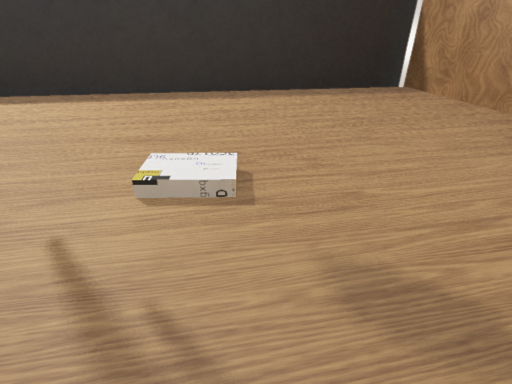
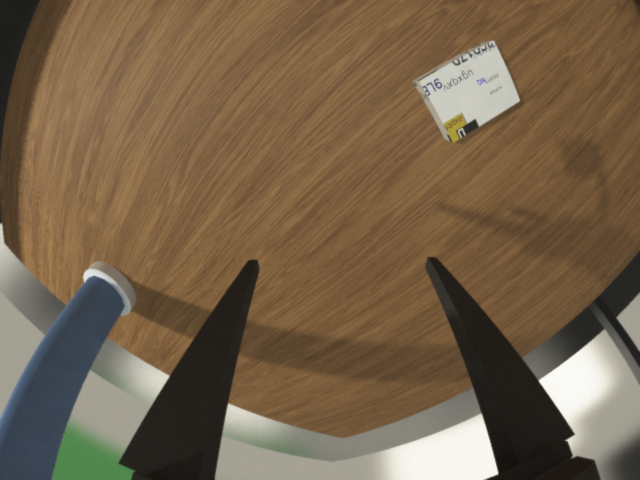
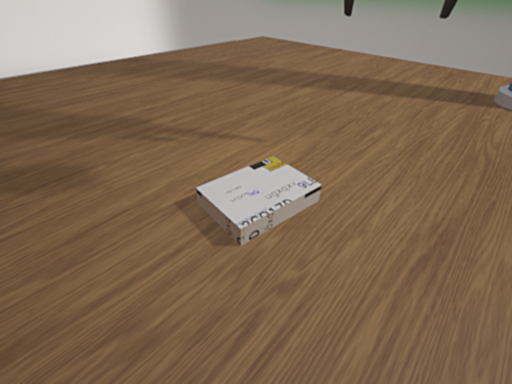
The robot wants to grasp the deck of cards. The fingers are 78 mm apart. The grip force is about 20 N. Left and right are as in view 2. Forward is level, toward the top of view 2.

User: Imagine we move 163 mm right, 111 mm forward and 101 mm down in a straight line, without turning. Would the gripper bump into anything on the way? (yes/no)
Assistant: no
